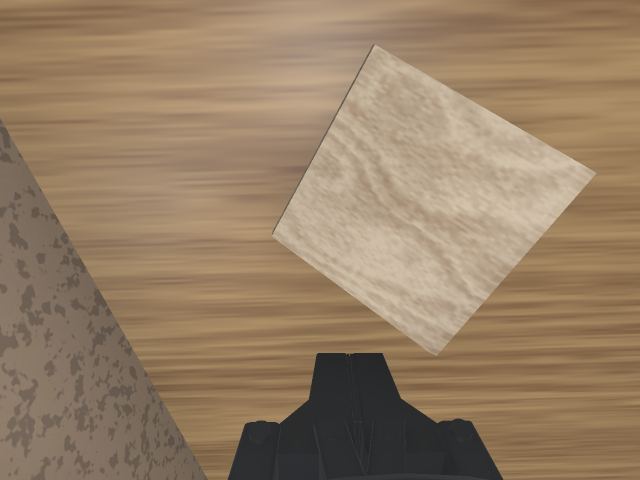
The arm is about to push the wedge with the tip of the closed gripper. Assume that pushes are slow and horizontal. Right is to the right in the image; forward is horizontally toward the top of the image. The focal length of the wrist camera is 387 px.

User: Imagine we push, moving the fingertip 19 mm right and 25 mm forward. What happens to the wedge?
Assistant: It slides, and turns counterclockwise by about 20° (seen from above).
